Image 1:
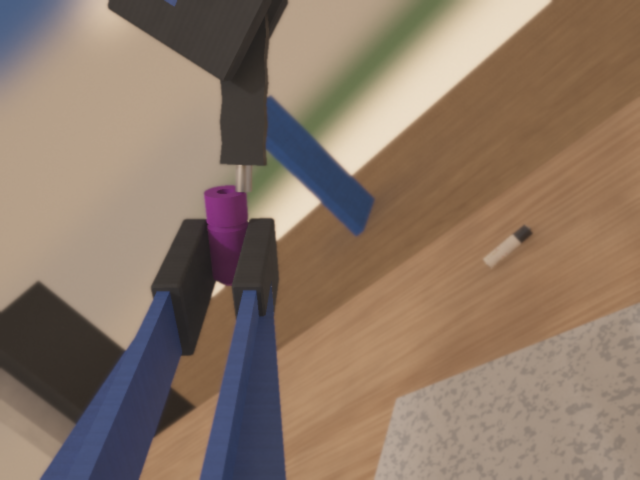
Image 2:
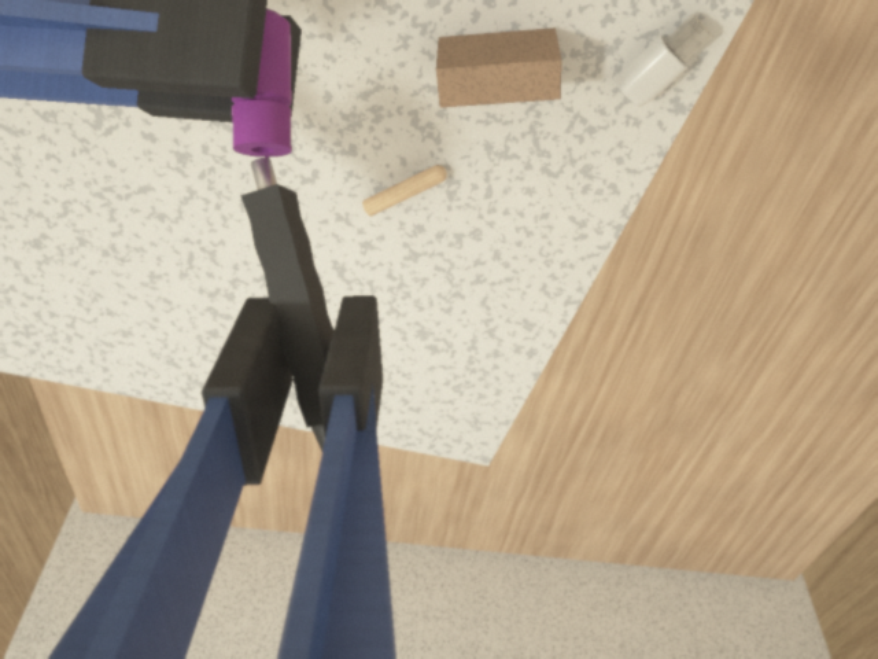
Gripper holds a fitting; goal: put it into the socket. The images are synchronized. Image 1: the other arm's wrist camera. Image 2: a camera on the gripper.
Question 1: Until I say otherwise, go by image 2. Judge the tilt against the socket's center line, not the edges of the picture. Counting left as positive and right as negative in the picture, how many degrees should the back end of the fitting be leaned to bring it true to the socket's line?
14.3°
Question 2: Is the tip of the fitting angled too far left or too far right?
Too far left
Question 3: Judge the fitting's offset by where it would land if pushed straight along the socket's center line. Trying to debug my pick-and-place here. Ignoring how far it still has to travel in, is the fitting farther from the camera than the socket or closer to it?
Farther
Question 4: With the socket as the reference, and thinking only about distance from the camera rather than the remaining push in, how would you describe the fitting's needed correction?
Closer to the camera
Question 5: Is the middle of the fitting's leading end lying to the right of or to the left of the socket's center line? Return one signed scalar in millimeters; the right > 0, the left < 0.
-0.4
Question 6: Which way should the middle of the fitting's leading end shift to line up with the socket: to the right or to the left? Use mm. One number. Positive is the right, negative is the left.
+0.4
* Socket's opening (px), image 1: (225, 191)
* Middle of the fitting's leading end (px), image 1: (243, 191)
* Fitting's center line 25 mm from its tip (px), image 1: (244, 83)
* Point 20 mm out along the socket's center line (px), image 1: (217, 107)
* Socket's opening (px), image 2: (262, 150)
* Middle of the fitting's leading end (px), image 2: (260, 161)
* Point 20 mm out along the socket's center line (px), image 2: (263, 262)
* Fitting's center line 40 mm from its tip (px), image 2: (317, 369)
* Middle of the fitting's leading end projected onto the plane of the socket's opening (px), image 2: (260, 157)
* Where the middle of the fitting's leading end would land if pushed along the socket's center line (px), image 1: (243, 194)
